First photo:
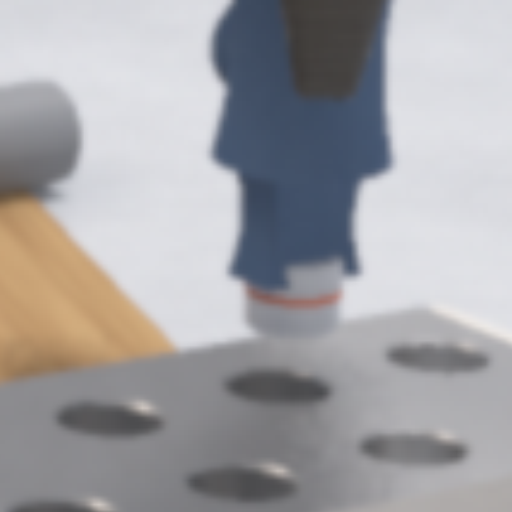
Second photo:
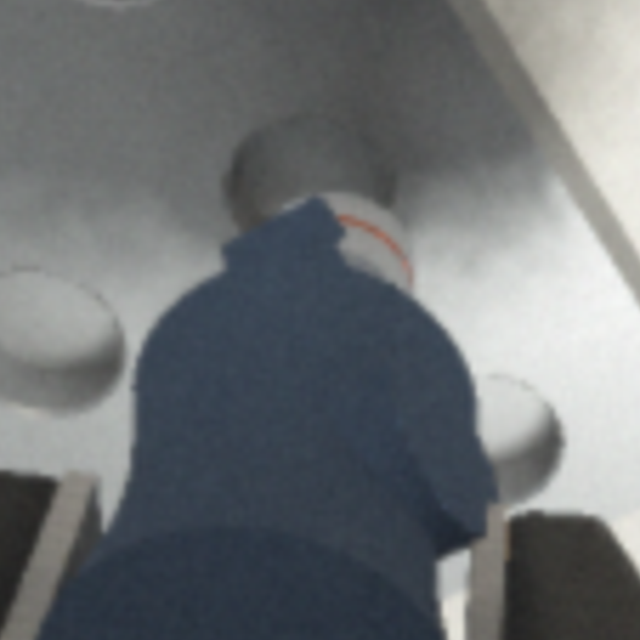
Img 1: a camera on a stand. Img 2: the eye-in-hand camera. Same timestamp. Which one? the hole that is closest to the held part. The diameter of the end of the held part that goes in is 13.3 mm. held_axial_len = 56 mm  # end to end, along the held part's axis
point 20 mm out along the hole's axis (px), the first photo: (286, 247)
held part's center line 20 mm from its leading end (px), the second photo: (311, 387)
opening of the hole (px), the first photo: (278, 386)
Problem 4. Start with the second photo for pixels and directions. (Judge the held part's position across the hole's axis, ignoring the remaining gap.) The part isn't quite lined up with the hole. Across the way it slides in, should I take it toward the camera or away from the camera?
toward
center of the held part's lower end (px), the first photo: (291, 324)
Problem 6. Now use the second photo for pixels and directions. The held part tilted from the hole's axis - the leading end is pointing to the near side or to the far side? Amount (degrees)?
0°
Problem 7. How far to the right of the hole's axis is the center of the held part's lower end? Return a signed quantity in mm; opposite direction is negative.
+3
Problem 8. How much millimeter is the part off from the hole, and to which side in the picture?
3 mm to the right
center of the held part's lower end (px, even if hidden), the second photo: (337, 262)
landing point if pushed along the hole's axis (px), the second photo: (346, 219)
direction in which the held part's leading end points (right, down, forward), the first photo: [-0.02, 0.94, 0.34]
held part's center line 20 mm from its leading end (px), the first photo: (299, 184)
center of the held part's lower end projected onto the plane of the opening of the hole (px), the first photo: (287, 379)
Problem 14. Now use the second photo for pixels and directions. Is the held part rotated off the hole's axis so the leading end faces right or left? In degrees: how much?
0°
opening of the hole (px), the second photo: (310, 200)
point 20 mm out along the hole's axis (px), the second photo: (281, 314)
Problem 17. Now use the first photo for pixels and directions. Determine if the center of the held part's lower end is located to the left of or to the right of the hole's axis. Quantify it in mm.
1 mm right
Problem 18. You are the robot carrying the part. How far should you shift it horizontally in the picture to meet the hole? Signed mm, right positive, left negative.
-1 mm
